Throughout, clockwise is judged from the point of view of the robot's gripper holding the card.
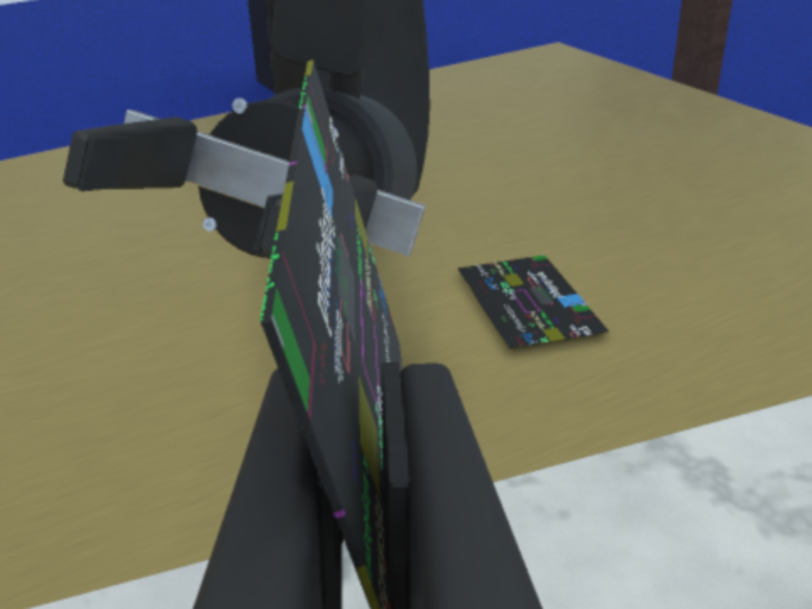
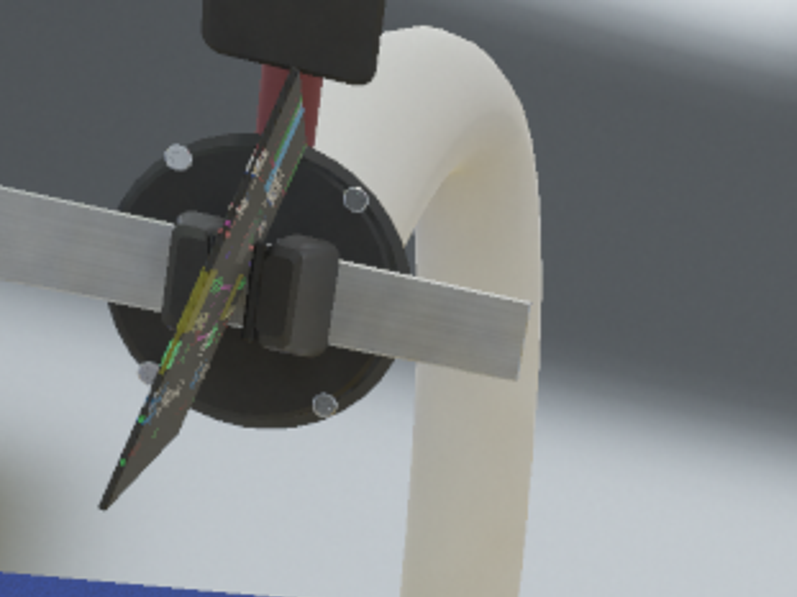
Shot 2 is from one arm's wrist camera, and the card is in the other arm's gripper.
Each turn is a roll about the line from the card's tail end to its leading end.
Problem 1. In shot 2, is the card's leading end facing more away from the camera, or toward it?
toward

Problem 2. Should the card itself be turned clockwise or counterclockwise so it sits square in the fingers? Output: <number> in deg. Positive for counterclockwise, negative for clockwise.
-15
